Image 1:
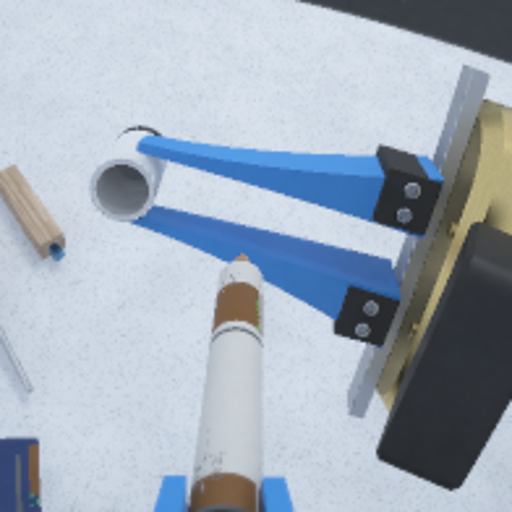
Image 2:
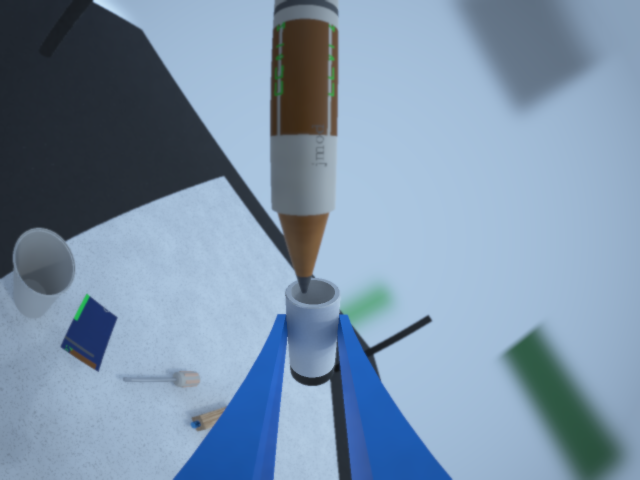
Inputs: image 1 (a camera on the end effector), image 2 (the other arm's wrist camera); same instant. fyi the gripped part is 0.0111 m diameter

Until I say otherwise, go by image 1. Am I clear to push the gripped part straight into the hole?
Not yet. Tilt the gripped part's back end 2.2° right, pivoting on its leading end. Move the gripped part 37.7 mm left and 2.3 mm closer to the camera. Then slide it straight in.
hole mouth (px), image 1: (122, 190)
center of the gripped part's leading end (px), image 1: (242, 254)
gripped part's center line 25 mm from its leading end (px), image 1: (239, 295)
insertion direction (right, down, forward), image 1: [0.00, -0.42, 0.91]
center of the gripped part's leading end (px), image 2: (304, 292)
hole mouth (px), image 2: (312, 291)
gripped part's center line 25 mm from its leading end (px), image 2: (303, 161)
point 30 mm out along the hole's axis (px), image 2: (314, 213)
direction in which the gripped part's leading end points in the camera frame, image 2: [-0.01, 0.94, 0.35]
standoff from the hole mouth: 25.1 mm
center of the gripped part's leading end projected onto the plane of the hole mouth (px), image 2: (305, 371)
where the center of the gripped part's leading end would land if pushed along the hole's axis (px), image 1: (241, 222)
